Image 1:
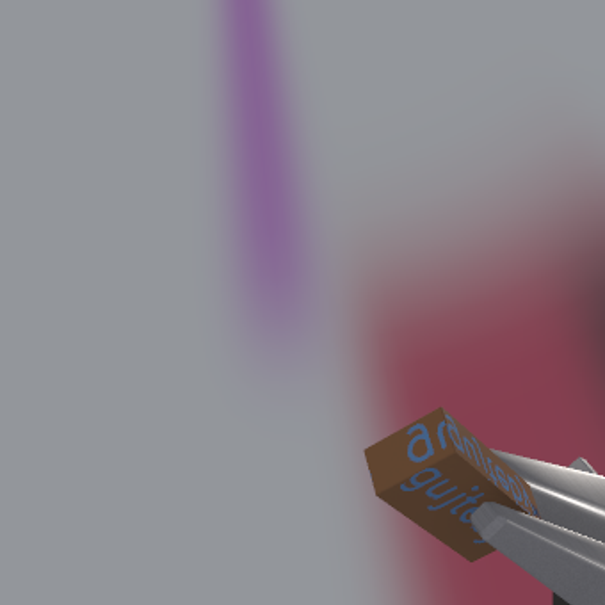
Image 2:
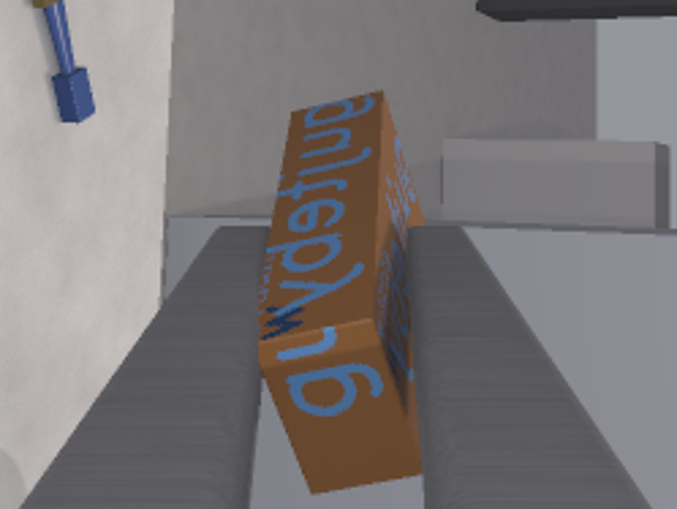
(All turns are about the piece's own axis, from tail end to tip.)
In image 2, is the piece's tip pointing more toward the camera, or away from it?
Away

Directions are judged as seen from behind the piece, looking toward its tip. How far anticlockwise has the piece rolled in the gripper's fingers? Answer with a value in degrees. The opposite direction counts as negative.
16.4
